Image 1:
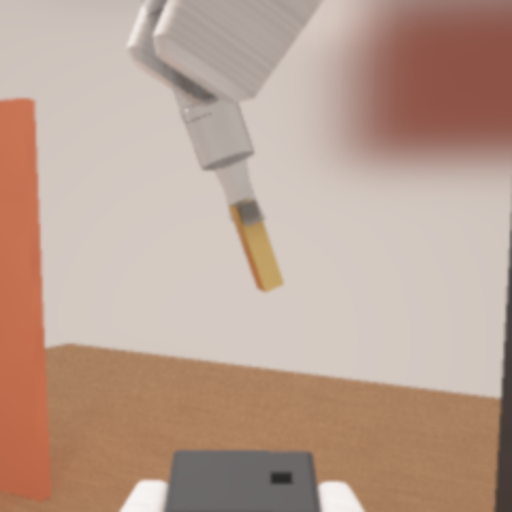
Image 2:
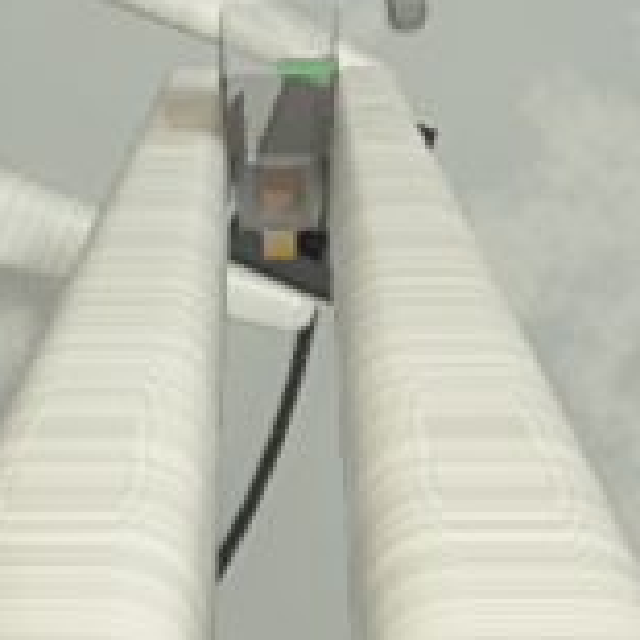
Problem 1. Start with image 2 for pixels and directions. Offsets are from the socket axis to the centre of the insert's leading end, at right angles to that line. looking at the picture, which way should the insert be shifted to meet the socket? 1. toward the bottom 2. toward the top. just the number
1
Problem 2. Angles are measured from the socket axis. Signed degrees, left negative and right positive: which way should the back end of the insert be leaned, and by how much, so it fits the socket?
-7°
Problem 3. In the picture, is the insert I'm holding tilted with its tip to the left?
Yes
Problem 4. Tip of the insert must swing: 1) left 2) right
2
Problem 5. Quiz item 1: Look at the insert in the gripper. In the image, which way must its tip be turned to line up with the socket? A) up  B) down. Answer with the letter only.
A
